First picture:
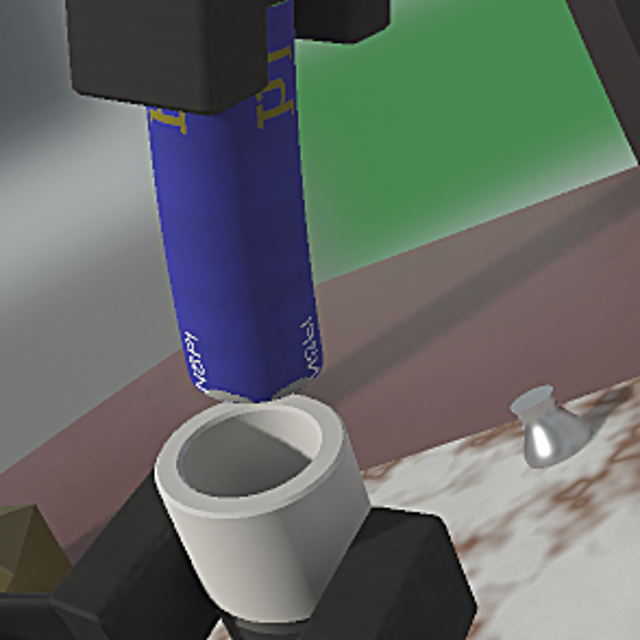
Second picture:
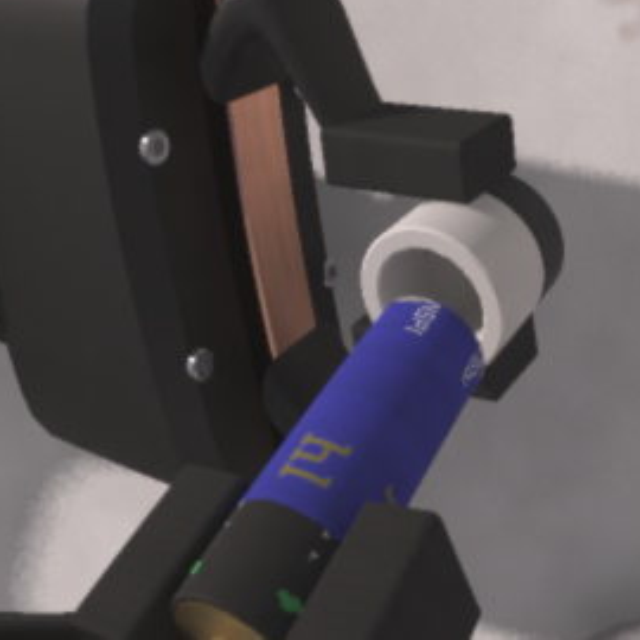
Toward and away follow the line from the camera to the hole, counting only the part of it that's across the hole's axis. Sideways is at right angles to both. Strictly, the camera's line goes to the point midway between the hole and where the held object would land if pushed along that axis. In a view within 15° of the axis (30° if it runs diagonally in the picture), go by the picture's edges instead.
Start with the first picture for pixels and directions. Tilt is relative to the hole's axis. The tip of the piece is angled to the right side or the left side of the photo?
It is angled to the left side.
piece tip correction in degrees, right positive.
6
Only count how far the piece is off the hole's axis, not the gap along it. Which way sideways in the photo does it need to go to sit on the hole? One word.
left
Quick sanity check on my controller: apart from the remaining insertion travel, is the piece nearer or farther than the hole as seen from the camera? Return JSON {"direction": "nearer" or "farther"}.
{"direction": "farther"}
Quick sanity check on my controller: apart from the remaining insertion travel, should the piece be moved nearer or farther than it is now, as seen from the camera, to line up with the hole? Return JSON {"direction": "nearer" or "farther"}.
{"direction": "nearer"}
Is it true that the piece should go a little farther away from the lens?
No
